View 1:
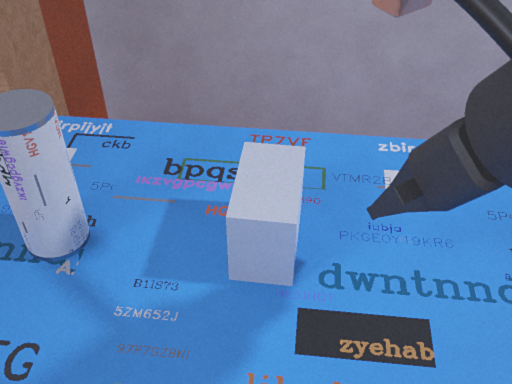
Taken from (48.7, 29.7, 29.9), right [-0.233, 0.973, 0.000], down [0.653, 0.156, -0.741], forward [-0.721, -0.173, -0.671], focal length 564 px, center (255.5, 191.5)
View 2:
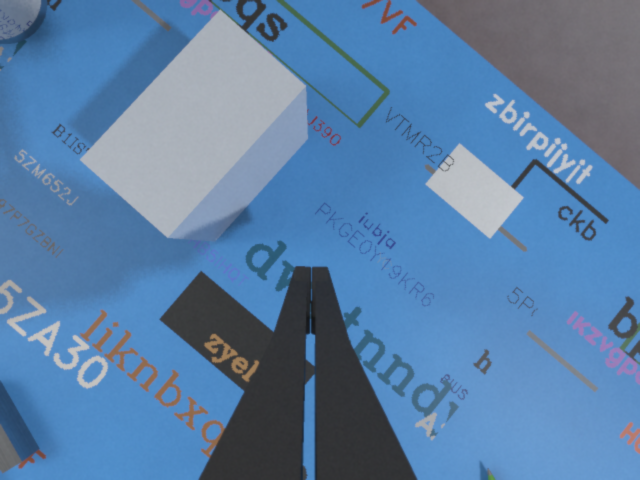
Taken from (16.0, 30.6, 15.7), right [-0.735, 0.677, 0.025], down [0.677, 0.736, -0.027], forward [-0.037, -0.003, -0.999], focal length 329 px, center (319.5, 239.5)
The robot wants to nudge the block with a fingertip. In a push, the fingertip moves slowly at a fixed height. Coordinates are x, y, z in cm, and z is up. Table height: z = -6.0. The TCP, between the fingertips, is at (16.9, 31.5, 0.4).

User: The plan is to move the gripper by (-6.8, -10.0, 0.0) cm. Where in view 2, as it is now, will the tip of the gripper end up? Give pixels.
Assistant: (274, 20)

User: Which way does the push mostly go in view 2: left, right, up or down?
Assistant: up

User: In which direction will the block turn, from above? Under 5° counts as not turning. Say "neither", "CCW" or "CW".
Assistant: CCW

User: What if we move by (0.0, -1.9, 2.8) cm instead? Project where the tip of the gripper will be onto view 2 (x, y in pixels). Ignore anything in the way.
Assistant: (277, 244)

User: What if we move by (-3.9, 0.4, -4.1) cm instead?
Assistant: (365, 230)

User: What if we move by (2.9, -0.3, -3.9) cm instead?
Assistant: (271, 300)

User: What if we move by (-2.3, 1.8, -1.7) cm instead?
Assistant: (367, 267)

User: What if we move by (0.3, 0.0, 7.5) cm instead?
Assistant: (301, 308)

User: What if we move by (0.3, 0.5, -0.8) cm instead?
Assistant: (313, 284)

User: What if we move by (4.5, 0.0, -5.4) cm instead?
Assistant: (258, 316)

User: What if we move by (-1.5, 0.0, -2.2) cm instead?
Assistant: (331, 252)
